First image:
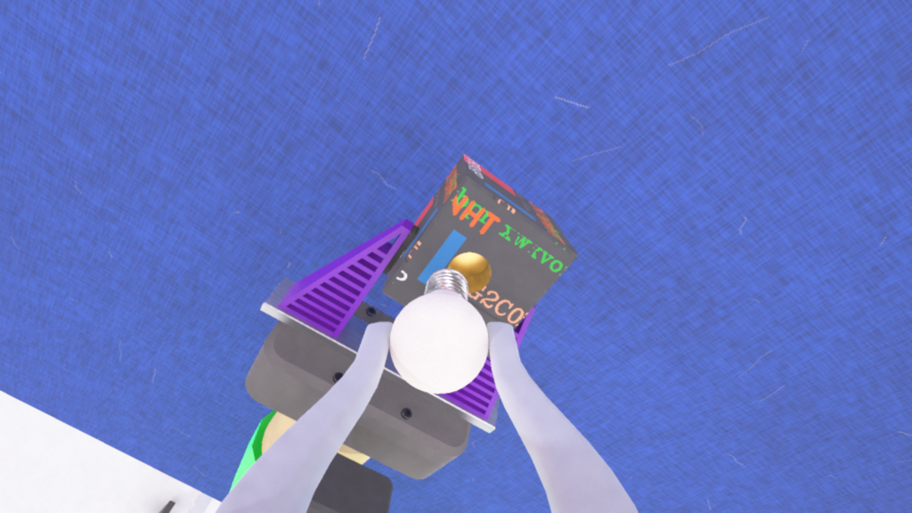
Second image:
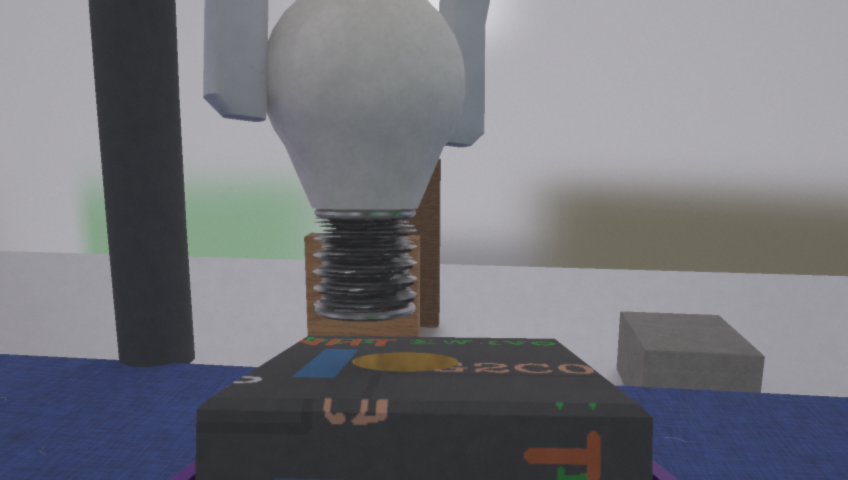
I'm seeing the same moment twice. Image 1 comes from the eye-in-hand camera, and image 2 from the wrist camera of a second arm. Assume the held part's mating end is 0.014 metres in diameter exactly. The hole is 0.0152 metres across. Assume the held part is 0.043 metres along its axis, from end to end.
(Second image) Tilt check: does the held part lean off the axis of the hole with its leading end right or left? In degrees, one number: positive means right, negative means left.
0.7

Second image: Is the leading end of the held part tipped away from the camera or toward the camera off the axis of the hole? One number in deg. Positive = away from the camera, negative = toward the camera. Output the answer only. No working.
5.3

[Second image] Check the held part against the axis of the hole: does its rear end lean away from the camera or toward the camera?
Toward

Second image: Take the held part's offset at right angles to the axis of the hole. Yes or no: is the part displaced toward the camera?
Yes

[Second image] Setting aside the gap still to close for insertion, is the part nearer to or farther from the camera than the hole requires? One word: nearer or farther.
nearer

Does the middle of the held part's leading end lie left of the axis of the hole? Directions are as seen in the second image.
Yes

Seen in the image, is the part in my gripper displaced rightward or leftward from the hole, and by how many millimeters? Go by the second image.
Leftward, 6 mm
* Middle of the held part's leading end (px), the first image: (447, 286)
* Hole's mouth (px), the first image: (469, 273)
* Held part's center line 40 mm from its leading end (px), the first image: (435, 366)
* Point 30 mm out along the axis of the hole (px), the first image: (472, 316)
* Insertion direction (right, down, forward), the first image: [0.00, -0.37, 0.93]
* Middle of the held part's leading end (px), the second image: (365, 312)
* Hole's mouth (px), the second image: (405, 361)
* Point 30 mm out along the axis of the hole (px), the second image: (407, 152)
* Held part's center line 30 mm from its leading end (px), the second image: (364, 86)
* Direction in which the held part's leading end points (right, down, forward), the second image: [0.00, 1.00, 0.08]
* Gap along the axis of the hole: 7 mm
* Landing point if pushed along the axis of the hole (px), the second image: (365, 367)
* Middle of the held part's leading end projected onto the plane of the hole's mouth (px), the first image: (448, 276)

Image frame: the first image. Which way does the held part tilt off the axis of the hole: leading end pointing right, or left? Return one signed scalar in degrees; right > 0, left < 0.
3.3

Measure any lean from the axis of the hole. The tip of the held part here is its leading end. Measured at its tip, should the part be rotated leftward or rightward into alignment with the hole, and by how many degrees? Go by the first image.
Leftward, 3.3°
